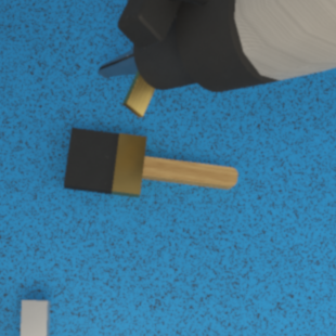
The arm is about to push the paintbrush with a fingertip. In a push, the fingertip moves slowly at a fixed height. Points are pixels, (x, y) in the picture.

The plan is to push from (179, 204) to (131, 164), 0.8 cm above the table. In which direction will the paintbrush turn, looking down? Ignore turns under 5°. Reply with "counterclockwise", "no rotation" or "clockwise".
no rotation
